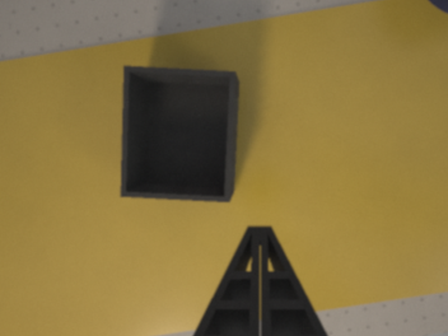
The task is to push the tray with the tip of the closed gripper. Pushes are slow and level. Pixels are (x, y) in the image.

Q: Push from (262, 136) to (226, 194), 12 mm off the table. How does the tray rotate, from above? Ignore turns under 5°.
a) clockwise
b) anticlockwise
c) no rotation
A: a
